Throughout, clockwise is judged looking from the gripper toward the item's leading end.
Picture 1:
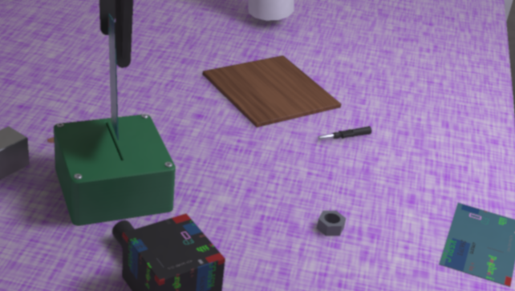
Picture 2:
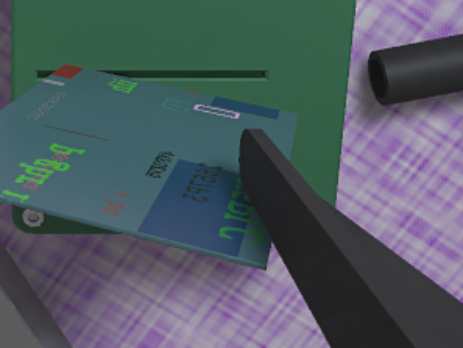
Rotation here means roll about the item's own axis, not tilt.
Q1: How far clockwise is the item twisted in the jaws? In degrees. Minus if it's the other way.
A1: 8.2
